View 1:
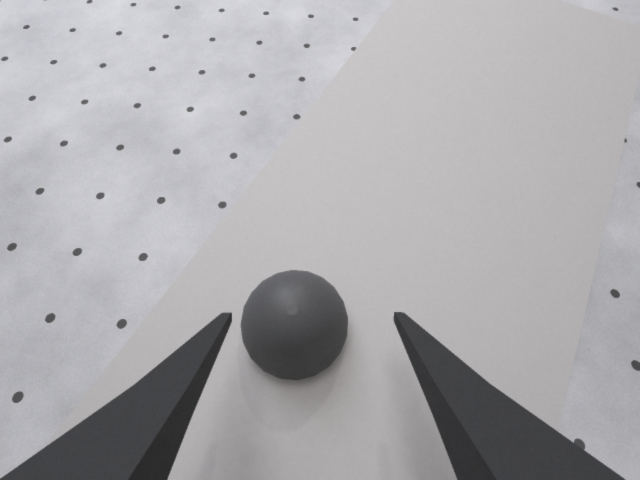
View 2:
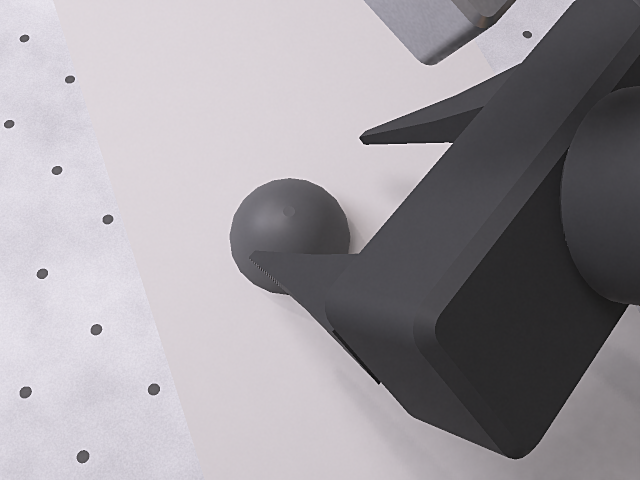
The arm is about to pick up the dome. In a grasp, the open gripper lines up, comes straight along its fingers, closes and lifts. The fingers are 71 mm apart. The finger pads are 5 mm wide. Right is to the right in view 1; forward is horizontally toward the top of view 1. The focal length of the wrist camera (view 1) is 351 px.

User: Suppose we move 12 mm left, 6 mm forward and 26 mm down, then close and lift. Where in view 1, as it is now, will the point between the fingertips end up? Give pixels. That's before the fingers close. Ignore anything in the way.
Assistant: (290, 317)

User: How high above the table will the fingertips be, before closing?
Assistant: 9 mm

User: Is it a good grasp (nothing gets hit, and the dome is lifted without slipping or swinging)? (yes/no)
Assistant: yes

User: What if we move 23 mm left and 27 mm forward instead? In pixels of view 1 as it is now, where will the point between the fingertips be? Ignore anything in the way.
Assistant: (265, 259)

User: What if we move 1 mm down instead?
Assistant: (313, 316)

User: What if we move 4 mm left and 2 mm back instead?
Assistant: (303, 321)
